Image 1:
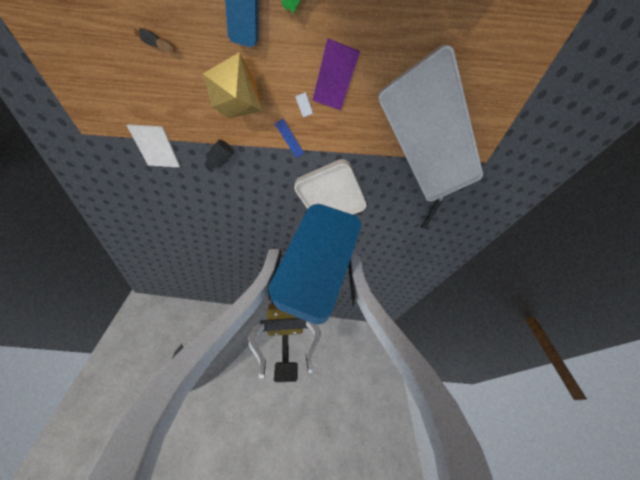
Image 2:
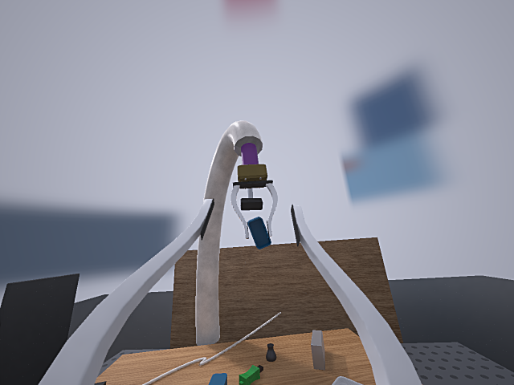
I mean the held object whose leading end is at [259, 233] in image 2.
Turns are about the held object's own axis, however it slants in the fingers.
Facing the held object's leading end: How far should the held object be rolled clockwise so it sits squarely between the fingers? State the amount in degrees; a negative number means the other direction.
17
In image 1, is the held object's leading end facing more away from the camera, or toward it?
away
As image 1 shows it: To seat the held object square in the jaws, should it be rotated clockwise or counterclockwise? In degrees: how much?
counterclockwise, 17 deg
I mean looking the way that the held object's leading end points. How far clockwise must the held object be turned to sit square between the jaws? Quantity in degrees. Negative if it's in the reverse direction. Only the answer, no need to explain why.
-17
